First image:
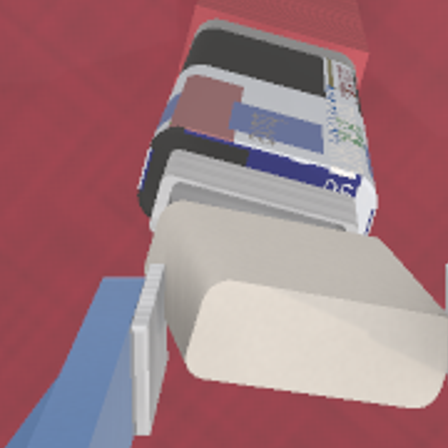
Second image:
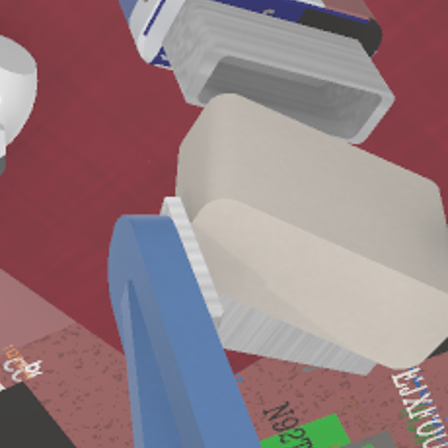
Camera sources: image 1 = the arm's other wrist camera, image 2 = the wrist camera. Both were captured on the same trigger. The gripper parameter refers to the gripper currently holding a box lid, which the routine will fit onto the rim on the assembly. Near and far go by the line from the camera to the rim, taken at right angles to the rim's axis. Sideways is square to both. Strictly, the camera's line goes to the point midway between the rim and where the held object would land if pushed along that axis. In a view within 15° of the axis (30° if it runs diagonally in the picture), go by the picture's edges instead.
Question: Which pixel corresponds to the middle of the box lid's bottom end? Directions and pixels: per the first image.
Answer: x=268, y=260
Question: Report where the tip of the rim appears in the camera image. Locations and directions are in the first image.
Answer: x=254, y=229
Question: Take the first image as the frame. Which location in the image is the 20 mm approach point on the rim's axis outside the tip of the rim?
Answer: x=247, y=291
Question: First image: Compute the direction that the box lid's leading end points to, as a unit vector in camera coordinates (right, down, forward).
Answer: [-0.31, -0.26, 0.91]
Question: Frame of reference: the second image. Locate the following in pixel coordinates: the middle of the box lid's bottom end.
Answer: x=306, y=172
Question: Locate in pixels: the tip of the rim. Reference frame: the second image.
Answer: x=290, y=98
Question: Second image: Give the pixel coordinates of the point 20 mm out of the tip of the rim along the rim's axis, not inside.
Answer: x=349, y=210
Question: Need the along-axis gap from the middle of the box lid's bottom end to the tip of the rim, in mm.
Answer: 13
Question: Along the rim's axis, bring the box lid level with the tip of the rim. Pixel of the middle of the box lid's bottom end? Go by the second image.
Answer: x=271, y=103
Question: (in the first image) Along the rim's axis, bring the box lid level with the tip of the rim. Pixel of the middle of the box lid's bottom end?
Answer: x=270, y=223
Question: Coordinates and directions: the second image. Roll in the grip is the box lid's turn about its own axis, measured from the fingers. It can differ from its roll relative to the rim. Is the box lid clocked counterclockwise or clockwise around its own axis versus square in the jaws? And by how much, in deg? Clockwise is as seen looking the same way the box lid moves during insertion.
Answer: 18 degrees clockwise
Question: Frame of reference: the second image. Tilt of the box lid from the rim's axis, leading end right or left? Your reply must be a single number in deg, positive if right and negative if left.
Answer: 11
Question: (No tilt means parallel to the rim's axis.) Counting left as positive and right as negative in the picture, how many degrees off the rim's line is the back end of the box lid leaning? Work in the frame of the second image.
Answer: 11°
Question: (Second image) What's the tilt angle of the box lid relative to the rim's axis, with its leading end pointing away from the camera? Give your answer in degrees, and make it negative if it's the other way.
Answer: 14
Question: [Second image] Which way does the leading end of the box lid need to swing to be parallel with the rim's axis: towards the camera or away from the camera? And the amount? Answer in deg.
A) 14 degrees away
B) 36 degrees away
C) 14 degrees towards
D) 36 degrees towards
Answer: C
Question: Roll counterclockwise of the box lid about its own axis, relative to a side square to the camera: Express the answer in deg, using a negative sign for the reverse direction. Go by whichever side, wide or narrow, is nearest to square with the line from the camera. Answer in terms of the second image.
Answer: -36
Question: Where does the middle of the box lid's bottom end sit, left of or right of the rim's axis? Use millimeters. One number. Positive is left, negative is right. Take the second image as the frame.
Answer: 2
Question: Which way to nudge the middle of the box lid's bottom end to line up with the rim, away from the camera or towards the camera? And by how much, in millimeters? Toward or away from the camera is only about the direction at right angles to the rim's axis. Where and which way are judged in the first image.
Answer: 1 mm away
